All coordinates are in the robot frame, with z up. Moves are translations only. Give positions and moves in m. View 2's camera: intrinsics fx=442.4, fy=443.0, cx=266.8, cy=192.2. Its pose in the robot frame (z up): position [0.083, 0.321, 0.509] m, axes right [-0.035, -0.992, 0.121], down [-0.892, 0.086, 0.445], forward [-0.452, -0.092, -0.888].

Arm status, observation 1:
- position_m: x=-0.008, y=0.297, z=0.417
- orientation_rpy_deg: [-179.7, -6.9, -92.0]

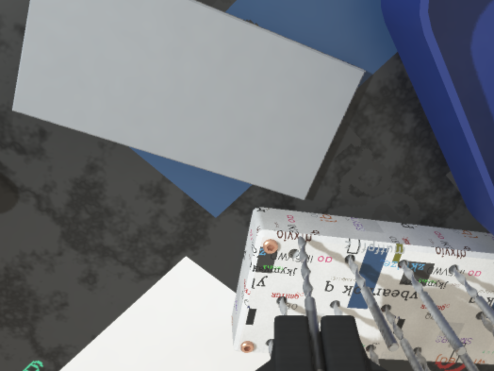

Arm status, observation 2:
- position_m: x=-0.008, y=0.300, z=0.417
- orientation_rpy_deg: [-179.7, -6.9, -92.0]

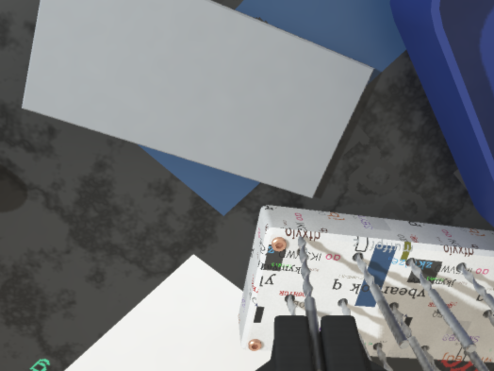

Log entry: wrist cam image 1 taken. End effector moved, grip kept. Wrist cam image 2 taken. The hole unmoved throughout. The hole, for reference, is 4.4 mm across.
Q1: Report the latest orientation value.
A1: [-179.7, -6.9, -92.0]
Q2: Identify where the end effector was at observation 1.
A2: x=-0.008, y=0.297, z=0.417
